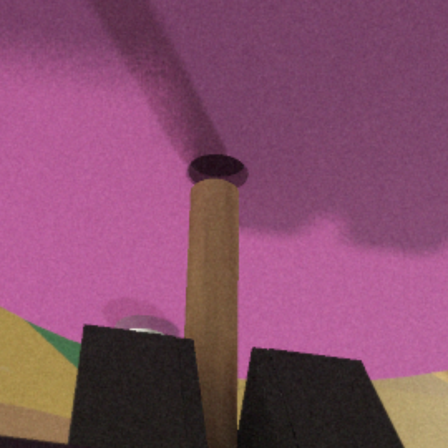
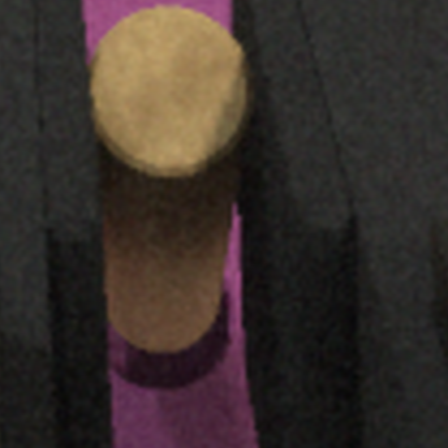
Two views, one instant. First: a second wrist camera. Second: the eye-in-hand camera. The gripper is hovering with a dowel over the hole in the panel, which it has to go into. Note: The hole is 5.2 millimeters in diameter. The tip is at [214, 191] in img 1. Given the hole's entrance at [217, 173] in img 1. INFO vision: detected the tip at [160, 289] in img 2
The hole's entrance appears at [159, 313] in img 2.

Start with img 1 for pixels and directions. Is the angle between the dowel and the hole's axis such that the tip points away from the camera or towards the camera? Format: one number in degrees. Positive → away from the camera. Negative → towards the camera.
0
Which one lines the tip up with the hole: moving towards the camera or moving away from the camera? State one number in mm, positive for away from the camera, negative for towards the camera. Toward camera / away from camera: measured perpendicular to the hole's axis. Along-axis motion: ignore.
-0.6
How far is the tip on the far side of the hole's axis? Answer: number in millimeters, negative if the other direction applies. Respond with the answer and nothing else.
+0.6
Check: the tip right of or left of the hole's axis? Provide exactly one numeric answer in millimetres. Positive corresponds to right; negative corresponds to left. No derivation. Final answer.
-0.1
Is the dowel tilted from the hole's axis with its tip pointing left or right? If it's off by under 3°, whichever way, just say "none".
none
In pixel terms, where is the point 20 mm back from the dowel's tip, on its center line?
[209, 406]
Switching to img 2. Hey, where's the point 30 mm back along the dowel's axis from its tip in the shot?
[168, 109]
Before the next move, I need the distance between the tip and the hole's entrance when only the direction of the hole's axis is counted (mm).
1.6 mm
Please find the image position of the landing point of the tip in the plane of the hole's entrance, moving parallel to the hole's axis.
[159, 296]
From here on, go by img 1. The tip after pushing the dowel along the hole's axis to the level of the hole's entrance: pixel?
[215, 177]
